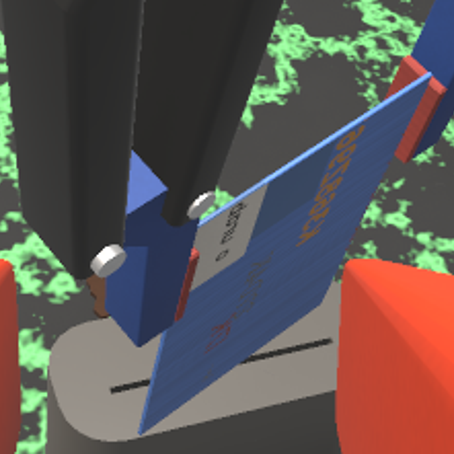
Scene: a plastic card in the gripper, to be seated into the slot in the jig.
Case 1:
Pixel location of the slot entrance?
(224, 364)
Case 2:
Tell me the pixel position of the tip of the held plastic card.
(233, 366)
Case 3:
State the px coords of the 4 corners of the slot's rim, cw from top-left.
(112, 387), (328, 338), (331, 343), (114, 393)
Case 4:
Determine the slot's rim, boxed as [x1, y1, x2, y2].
[112, 338, 331, 393]
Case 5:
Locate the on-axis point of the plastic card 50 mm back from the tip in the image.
(275, 256)
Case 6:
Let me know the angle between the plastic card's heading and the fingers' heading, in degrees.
0°
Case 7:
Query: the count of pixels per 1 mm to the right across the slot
4.4
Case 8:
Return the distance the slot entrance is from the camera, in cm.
26.6 cm
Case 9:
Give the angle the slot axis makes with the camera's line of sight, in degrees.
35°
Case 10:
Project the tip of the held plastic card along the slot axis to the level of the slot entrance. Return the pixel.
(230, 377)
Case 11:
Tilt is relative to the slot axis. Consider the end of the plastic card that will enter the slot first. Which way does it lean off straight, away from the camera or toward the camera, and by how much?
Away from the camera, 10°
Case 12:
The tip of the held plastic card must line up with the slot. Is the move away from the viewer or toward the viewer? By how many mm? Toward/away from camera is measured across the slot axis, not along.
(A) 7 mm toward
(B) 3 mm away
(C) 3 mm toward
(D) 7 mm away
B
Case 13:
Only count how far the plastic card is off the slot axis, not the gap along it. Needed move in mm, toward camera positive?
-3 mm
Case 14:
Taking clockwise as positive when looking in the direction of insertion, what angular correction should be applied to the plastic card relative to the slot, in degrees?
22°
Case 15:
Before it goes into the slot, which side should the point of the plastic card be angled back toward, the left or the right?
It should be angled back toward the right.
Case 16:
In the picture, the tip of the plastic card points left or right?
left
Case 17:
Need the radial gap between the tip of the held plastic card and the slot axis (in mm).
4 mm
